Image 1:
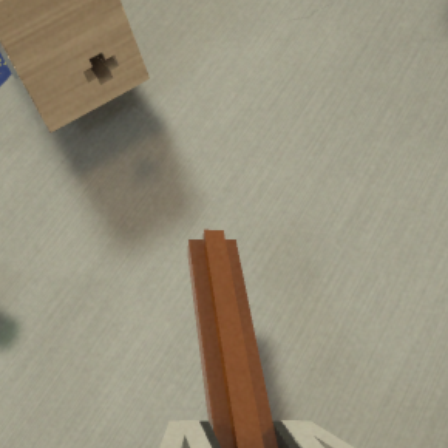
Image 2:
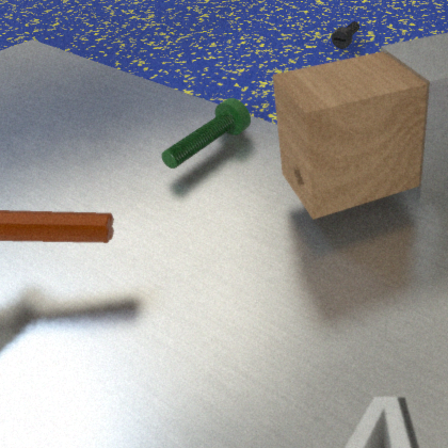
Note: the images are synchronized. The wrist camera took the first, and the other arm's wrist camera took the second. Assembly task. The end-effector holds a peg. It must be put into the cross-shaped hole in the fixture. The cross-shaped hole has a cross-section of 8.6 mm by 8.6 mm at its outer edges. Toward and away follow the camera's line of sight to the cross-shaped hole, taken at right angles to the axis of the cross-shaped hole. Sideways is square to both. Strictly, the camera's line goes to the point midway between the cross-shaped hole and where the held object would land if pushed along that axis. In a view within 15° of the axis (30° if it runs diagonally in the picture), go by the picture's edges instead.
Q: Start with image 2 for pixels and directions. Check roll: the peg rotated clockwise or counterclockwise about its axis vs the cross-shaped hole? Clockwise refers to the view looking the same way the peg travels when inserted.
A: clockwise
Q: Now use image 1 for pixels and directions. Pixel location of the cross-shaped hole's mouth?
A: [101, 68]
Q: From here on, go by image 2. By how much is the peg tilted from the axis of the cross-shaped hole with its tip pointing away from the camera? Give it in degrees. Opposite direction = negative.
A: -13
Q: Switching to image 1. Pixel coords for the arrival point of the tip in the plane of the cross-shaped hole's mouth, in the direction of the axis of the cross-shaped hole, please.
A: [93, 77]
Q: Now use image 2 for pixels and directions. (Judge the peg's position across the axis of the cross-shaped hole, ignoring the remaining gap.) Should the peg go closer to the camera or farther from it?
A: Closer
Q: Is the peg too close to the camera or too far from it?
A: Too far
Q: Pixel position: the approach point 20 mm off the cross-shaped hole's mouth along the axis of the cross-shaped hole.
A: [240, 193]
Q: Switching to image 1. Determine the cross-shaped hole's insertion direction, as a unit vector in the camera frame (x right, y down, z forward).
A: [-0.34, -0.57, 0.75]
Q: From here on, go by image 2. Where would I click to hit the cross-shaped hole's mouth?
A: [298, 177]
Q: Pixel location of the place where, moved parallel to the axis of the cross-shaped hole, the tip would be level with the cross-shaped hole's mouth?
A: [296, 175]
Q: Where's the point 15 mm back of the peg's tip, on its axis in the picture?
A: [57, 226]
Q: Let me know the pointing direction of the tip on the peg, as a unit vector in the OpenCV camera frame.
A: [0.99, 0.03, 0.13]
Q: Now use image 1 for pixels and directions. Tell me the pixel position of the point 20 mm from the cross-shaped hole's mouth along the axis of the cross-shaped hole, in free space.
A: [134, 114]
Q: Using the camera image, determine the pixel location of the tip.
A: [211, 244]
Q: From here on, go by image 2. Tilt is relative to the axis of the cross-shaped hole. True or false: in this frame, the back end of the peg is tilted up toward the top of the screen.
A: True
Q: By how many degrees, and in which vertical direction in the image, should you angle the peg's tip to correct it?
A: 18° up
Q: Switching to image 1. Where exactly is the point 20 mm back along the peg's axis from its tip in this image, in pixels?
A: [226, 338]
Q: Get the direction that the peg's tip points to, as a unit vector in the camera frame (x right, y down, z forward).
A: [0.03, -0.62, 0.79]
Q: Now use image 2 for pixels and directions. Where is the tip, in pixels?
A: [110, 227]
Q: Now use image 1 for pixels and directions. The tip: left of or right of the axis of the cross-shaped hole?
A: left
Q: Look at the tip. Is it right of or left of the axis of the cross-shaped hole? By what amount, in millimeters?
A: 2.8 mm left
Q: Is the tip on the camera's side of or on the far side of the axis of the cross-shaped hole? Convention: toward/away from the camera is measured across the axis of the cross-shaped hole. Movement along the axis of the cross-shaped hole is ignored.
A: far side
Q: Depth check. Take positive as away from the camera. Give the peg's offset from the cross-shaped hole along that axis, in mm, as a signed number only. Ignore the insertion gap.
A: +0.7
